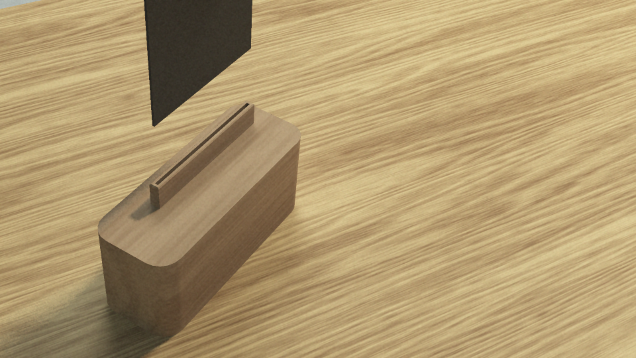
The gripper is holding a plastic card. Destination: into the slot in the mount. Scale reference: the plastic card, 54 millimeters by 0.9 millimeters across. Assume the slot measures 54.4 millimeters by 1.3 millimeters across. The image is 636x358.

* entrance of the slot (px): (204, 141)
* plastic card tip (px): (204, 85)
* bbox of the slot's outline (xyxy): [156, 104, 248, 183]
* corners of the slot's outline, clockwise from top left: (156, 181), (245, 104), (248, 105), (159, 183)
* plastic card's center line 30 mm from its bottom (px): (203, 9)
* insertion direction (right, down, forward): [-0.08, 0.72, 0.69]
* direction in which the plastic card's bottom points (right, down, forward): [-0.08, 0.72, 0.68]
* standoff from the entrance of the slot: 25.3 mm
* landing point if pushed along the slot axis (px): (205, 141)
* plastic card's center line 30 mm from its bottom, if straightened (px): (203, 9)

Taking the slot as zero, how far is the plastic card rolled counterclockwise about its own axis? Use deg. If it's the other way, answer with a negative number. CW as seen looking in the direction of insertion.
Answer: 0.0

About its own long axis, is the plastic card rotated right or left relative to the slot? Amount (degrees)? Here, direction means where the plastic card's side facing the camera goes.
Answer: 0.0°
